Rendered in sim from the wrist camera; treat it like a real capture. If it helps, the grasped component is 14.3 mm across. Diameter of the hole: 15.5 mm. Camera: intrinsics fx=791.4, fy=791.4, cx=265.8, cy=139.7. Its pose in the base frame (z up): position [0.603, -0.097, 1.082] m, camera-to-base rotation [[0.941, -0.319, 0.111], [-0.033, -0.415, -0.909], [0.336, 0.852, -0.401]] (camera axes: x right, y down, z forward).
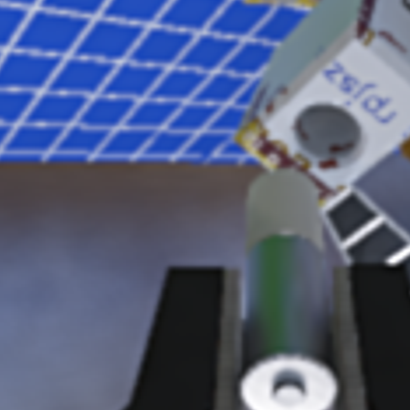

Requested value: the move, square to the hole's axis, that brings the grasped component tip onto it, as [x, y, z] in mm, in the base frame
[4.0, 0.2, 2.5]
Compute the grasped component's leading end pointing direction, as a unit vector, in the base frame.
[0.26, -0.57, -0.78]
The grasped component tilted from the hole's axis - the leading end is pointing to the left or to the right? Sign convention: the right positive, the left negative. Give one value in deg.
-12
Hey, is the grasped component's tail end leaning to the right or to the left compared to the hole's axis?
right
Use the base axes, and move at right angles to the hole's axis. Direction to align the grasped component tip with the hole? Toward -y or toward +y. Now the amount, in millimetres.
0 mm
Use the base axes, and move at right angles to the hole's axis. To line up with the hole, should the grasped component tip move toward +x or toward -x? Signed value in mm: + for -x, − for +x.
-4
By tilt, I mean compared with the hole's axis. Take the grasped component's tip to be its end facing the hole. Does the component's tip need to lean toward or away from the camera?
It needs to lean toward the camera.
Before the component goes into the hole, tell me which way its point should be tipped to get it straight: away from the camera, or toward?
Toward
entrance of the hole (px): (325, 136)
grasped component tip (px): (283, 196)
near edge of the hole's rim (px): (334, 108)
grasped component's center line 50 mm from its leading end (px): (288, 390)
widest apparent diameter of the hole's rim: 69 px
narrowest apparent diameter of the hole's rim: 56 px
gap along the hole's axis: 23 mm
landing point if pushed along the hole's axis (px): (305, 132)
